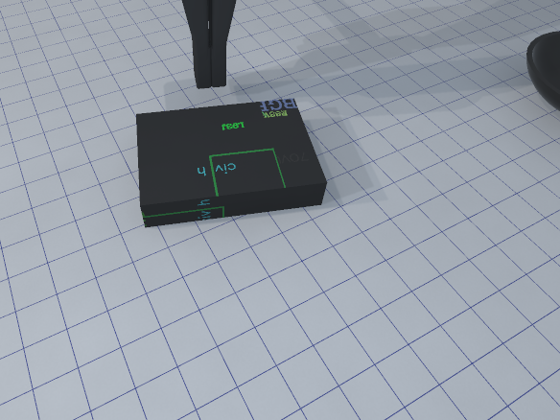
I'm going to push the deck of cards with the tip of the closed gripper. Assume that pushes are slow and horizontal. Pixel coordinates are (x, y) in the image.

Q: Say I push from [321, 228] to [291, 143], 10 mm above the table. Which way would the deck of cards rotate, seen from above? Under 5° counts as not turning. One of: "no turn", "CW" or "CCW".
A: CCW
